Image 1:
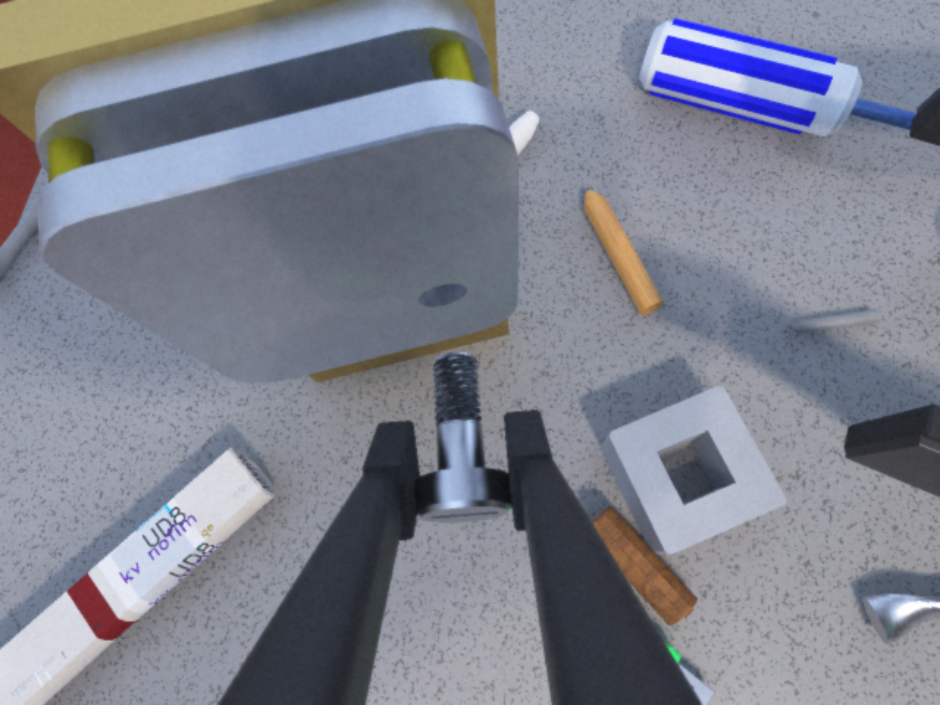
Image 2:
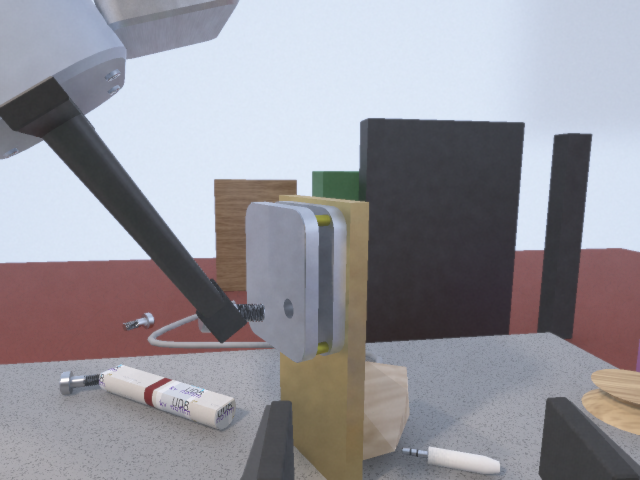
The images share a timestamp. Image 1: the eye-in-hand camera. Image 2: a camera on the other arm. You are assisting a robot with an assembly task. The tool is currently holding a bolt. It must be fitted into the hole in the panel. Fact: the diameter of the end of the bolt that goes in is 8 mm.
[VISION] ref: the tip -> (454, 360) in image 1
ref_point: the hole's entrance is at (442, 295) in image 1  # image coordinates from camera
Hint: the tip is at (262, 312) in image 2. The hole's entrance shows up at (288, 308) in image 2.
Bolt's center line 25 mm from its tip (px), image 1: (463, 506)
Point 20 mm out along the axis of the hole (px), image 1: (468, 400)
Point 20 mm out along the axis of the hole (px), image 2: (247, 316)
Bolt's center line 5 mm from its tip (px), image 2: (251, 312)
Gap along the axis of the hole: 12.5 mm
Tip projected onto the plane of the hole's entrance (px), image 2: (287, 308)
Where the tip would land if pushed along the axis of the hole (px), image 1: (439, 296)
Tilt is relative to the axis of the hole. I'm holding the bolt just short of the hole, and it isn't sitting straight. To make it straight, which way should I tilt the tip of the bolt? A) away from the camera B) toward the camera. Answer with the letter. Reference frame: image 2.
A
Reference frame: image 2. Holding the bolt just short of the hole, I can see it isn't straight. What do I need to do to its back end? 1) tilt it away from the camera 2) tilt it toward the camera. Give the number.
2
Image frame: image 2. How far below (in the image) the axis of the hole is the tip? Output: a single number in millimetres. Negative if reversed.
-0.3
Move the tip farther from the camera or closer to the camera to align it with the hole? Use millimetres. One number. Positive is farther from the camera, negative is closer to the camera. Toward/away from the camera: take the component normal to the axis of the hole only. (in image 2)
-0.6
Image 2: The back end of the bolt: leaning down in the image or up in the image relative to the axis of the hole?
Up
